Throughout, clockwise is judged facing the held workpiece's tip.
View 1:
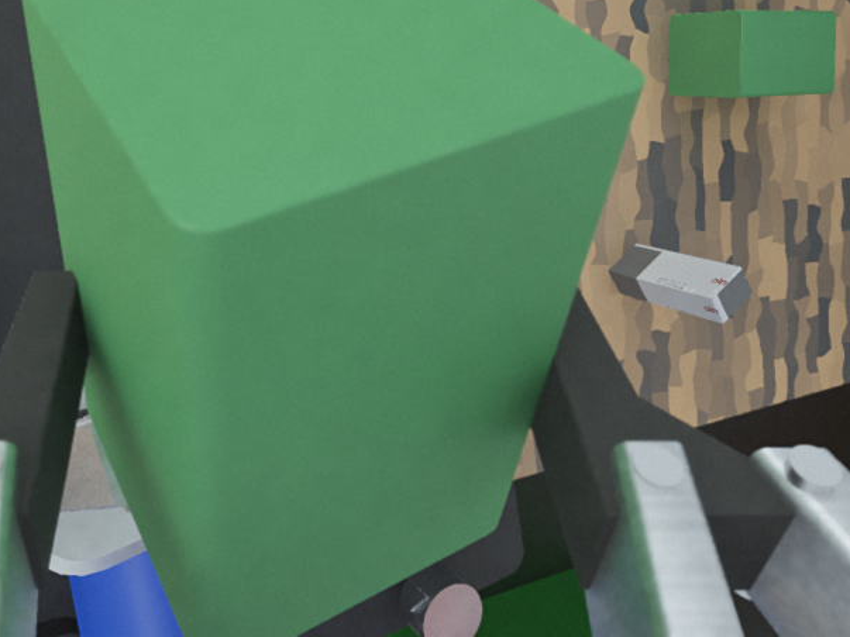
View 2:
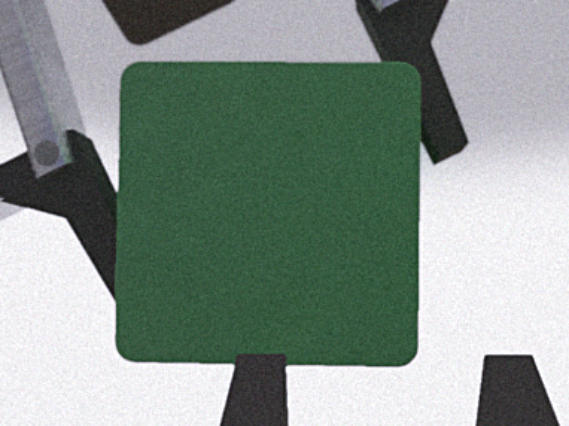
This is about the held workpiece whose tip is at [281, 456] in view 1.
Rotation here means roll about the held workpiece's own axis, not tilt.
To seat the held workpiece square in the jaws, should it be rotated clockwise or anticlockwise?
Anticlockwise

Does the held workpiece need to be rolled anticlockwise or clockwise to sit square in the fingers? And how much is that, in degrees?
27° anticlockwise

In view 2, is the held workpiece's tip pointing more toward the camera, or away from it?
Toward
